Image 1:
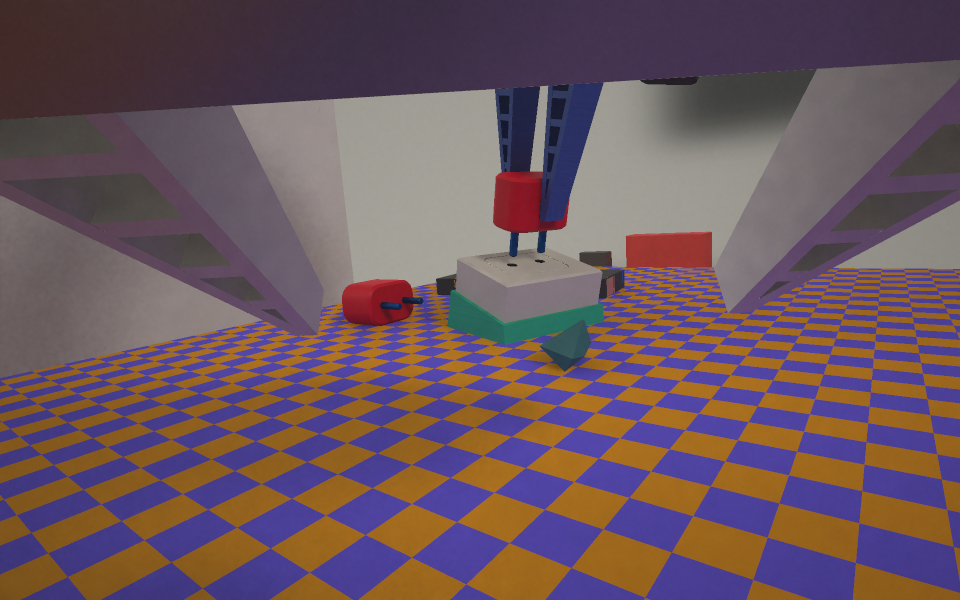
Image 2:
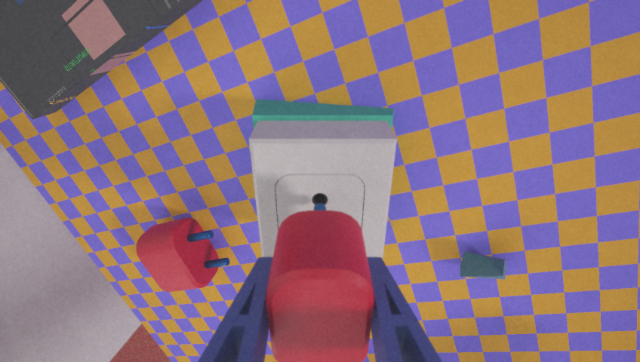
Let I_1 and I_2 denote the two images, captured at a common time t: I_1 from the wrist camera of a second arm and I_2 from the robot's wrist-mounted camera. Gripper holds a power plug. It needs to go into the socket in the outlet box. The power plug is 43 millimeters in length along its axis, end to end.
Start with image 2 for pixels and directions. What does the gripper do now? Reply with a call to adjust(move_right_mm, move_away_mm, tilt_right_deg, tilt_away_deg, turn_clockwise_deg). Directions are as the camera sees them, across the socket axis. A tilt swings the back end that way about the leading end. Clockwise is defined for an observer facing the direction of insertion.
adjust(0.0, 0.0, 0, 0, 0)
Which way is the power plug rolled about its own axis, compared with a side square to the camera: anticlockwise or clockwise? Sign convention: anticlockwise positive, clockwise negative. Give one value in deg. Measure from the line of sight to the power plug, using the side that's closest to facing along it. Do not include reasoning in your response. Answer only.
0.0
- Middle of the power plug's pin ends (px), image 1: (527, 254)
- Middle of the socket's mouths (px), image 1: (526, 263)
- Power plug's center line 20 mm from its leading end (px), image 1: (530, 218)
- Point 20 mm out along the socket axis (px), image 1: (529, 227)
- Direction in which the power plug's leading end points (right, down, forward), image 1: [-0.05, 0.93, 0.36]
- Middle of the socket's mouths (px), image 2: (319, 221)
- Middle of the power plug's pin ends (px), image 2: (319, 229)
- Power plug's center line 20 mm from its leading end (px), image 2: (319, 268)
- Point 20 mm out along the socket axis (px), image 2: (319, 256)
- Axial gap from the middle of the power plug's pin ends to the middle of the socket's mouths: 5 mm
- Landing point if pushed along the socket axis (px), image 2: (319, 221)
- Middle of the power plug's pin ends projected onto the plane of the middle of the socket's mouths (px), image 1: (526, 263)
